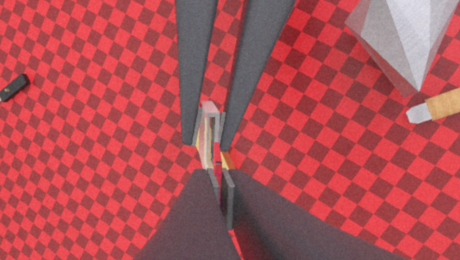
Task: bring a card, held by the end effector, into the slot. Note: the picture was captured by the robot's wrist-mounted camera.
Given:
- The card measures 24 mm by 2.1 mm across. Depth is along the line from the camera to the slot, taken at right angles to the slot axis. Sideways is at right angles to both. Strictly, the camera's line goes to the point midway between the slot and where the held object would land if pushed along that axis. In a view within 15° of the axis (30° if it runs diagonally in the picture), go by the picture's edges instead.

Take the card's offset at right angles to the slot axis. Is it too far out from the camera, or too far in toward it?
Too far out from the camera, 4.2 mm.
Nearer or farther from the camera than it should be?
farther
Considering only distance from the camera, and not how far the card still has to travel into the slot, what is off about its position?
It is too far from the camera
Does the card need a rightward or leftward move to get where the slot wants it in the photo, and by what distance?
Rightward, 2.7 mm
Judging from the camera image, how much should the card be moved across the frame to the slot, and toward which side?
2.7 mm toward the right
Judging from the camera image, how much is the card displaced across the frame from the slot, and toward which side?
2.7 mm toward the left
